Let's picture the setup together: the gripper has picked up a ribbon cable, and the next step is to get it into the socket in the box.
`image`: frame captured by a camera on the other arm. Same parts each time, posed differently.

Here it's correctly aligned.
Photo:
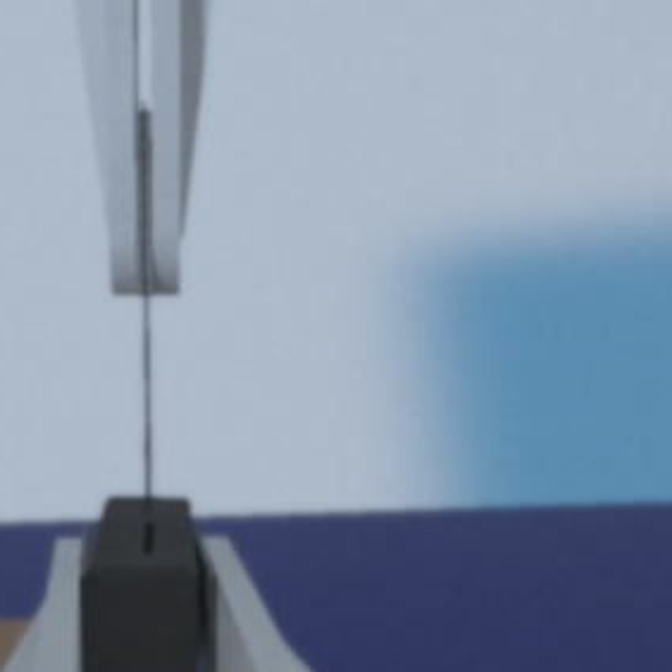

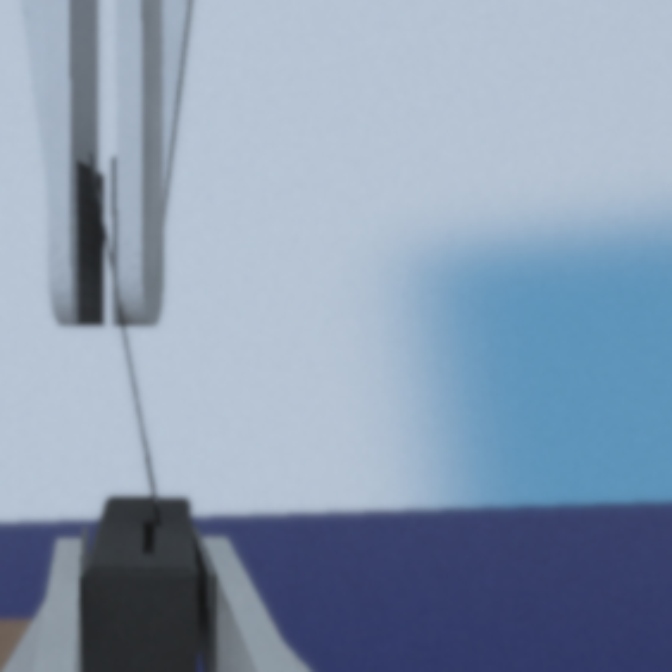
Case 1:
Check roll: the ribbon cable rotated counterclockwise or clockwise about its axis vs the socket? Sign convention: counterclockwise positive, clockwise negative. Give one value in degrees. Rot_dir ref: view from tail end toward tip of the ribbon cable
2
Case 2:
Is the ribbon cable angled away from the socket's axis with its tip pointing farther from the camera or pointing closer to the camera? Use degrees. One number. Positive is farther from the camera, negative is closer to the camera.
0
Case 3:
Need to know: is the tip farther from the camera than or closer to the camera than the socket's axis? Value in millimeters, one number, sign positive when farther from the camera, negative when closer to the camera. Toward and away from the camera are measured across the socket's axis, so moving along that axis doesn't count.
13.6
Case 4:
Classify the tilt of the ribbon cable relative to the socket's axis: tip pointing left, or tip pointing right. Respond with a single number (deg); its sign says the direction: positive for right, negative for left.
10
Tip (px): [157, 513]
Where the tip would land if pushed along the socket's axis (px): [158, 514]

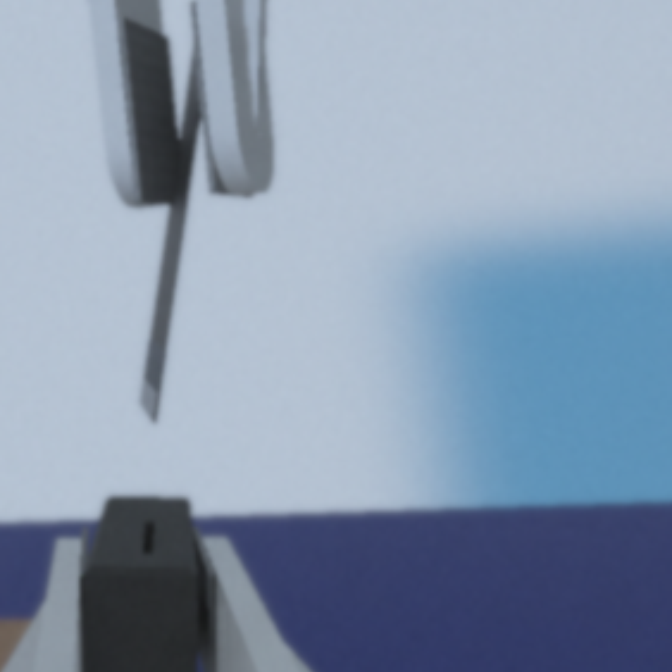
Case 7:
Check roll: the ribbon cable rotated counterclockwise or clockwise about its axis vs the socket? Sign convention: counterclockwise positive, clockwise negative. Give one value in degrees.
8
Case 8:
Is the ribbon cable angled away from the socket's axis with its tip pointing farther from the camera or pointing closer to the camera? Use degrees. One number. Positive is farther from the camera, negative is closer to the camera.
1
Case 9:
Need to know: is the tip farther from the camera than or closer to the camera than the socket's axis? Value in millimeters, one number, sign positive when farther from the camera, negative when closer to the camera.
-3.4
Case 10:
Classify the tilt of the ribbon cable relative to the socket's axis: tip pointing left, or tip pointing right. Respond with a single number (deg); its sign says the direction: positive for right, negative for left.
-9
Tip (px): [147, 412]
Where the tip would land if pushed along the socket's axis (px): [148, 541]

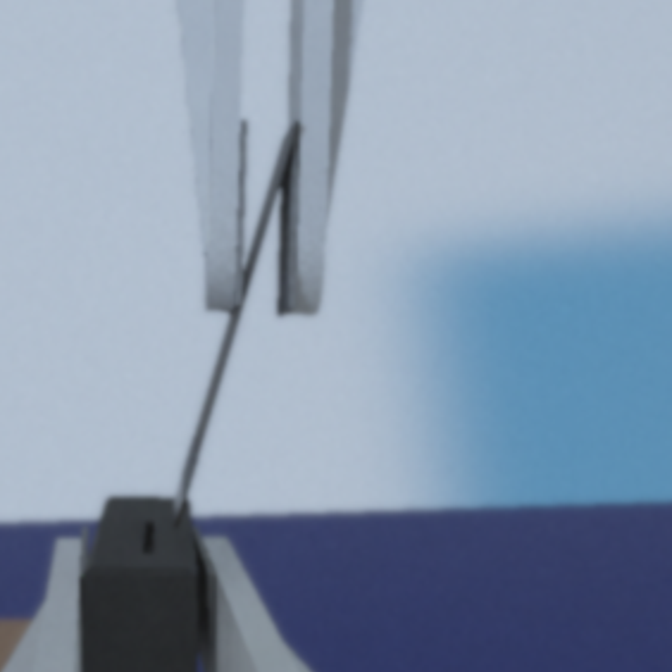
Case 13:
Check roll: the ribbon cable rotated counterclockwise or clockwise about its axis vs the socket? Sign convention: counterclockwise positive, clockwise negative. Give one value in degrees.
0
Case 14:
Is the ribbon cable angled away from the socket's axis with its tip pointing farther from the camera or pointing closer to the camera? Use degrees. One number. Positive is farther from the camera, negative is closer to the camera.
0
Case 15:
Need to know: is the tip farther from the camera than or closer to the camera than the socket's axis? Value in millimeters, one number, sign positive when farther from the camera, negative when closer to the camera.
-2.4
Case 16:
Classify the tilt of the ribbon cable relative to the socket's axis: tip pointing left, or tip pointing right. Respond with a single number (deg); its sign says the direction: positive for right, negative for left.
-17
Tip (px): [176, 512]
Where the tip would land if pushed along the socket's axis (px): [176, 540]

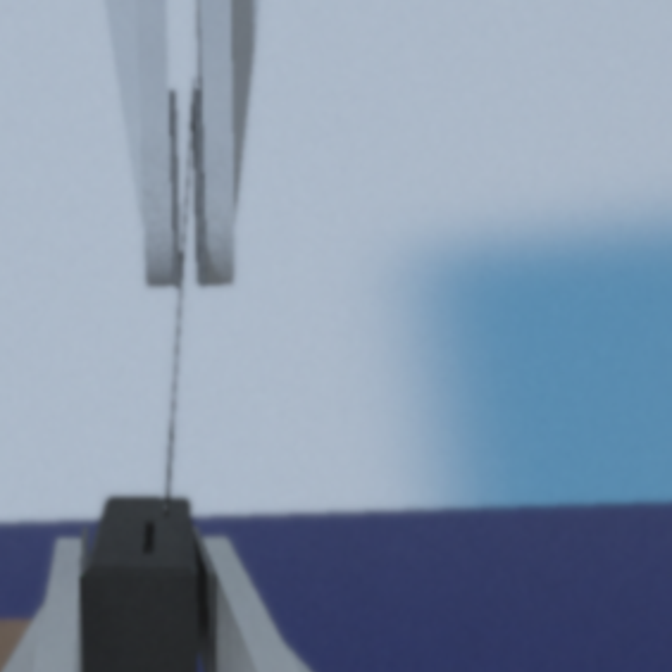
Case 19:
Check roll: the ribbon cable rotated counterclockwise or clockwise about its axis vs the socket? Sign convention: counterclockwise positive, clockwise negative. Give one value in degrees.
0
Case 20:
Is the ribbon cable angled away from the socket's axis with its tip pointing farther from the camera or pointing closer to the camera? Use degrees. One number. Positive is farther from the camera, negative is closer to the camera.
-3
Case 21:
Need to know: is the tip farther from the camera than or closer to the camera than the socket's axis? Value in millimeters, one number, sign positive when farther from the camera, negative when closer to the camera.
-9.8
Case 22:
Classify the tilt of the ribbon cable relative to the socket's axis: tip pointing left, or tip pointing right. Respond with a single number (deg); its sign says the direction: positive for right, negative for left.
-4
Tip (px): [166, 506]
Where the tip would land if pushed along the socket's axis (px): [167, 554]

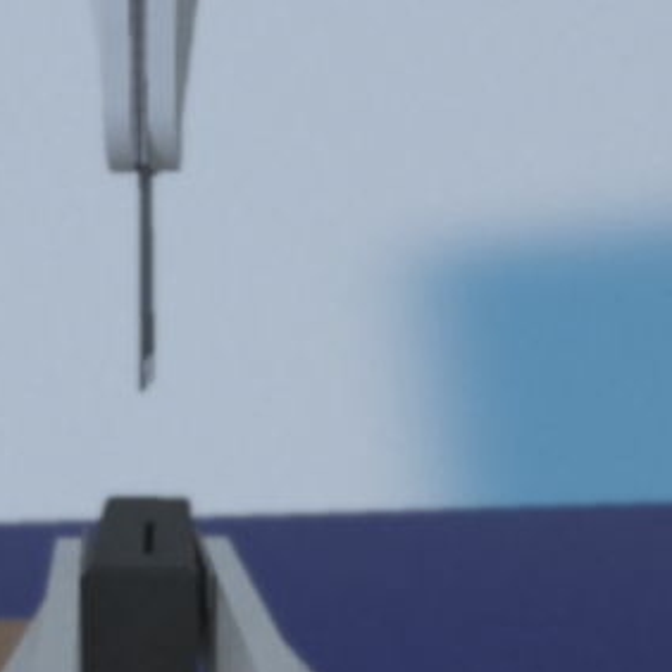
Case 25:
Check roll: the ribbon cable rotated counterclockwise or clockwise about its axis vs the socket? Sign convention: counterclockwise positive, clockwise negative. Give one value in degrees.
-4
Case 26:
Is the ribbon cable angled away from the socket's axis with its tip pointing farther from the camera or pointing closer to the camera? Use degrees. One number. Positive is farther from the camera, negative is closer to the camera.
0
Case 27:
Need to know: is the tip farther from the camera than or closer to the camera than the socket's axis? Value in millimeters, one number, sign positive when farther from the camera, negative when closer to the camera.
-5.1
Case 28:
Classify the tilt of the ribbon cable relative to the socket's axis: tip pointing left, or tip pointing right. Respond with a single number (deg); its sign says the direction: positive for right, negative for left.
0
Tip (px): [148, 384]
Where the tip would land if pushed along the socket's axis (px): [149, 545]

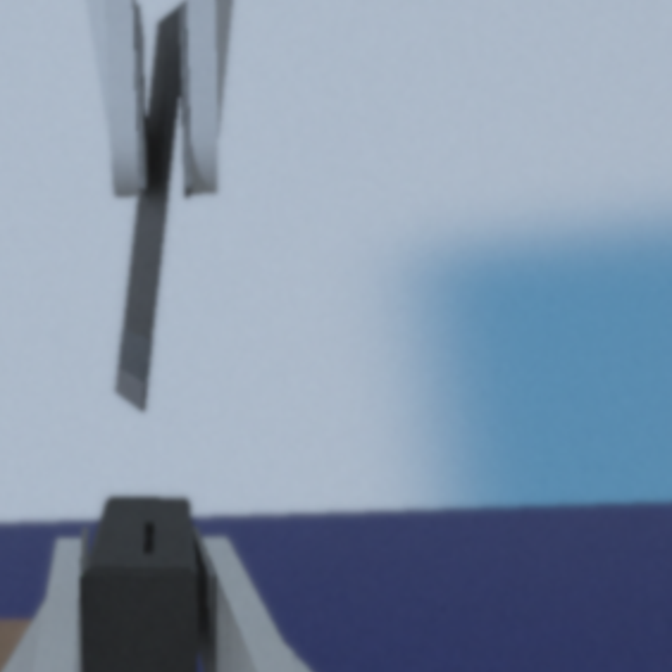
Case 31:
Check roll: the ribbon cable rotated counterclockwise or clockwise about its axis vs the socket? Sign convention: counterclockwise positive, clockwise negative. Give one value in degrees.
15
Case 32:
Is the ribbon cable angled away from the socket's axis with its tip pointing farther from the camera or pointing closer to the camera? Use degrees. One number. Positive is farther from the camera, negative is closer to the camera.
1
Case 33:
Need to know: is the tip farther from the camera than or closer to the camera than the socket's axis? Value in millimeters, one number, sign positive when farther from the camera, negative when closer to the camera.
-1.0
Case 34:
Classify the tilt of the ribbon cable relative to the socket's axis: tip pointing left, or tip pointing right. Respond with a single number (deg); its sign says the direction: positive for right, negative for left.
-7
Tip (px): [128, 401]
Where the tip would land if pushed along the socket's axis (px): [130, 537]

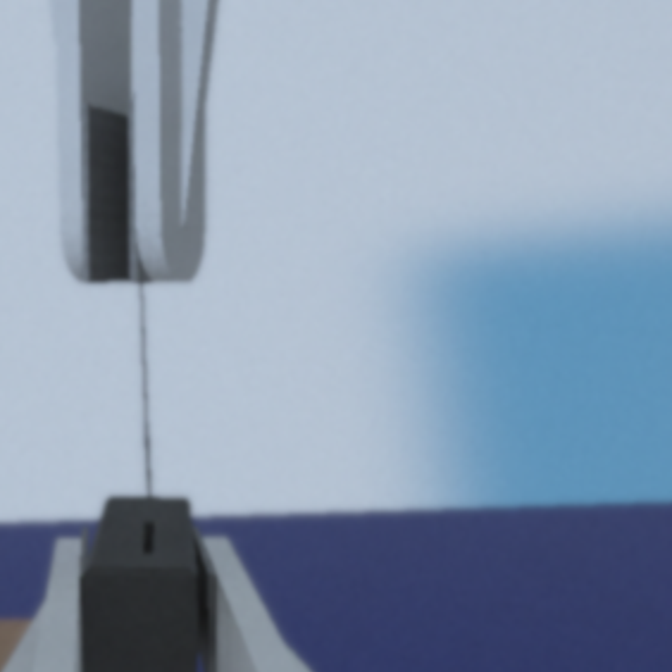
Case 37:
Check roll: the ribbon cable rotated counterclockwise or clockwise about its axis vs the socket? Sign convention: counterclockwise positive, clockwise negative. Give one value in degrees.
2
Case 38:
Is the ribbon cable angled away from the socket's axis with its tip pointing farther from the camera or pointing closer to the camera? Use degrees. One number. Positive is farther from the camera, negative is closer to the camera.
-4
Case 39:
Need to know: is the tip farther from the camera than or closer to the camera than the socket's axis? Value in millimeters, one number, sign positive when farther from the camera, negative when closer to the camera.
0.0
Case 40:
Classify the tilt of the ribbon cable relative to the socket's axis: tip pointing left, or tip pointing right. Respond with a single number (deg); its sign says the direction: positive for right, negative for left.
2
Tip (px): [148, 489]
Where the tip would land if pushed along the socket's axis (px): [149, 536]
